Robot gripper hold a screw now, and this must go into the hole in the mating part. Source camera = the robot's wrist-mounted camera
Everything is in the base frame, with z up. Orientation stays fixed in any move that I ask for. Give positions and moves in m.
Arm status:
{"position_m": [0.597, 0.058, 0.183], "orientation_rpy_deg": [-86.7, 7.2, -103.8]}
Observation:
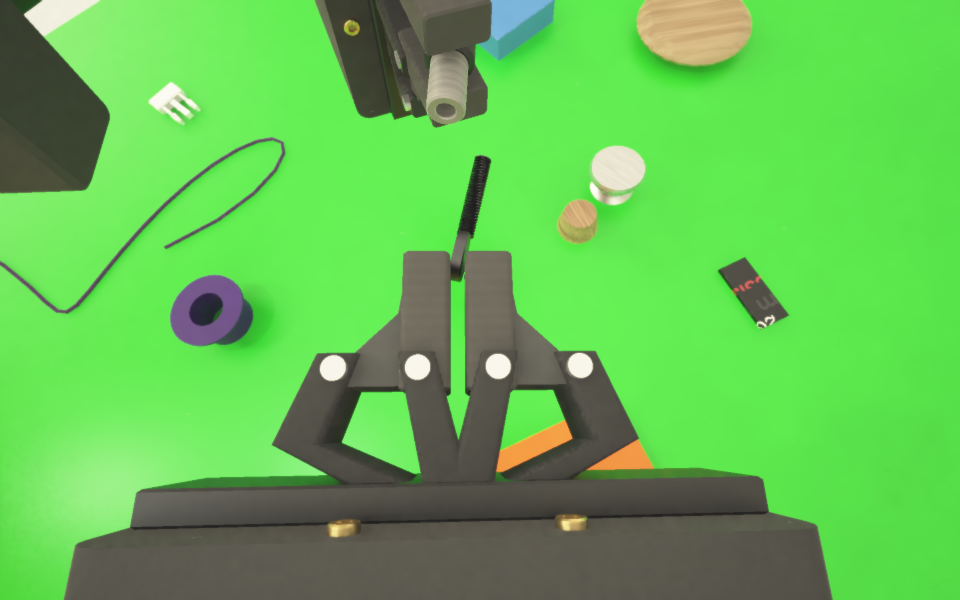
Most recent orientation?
[-86.7, 7.2, -103.8]

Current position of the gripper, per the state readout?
[0.597, 0.058, 0.183]
